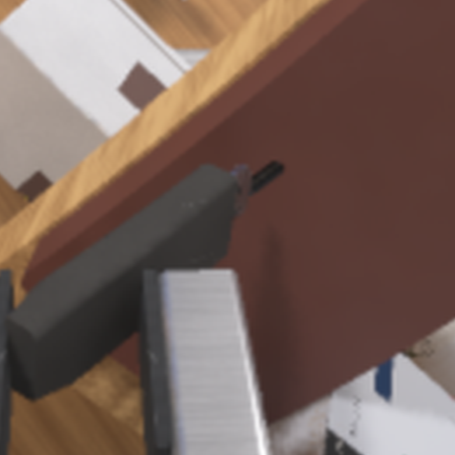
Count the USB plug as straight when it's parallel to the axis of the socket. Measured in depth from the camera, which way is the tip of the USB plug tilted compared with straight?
Away from the camera

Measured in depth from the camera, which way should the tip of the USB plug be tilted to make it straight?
Toward the camera

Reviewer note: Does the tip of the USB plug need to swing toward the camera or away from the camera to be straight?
The tip needs to swing 3° toward the camera.

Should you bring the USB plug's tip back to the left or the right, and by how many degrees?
The left, 27°

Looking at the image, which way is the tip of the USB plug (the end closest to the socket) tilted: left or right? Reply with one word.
right

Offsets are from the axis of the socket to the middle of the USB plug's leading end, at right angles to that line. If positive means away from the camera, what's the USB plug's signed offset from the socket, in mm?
-3.4 mm

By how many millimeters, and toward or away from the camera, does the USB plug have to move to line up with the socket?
3.4 mm away from the camera.

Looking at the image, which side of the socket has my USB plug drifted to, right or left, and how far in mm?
Left, 2.7 mm

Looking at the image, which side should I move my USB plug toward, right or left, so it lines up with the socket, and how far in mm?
Right, 2.7 mm

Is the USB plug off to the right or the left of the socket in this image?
The left

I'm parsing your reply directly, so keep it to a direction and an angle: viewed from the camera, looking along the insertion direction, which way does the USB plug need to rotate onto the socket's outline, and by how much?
clockwise 40°
